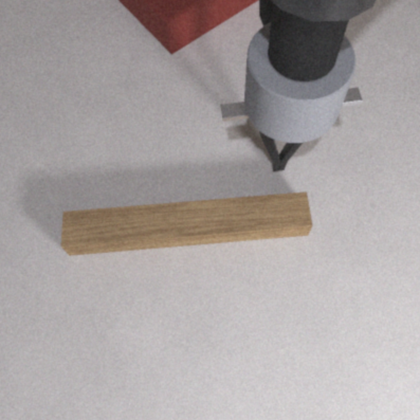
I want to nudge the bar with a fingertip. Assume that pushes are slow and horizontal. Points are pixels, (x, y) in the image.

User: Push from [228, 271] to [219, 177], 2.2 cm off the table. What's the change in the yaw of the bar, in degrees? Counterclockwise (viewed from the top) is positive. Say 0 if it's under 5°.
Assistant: 30
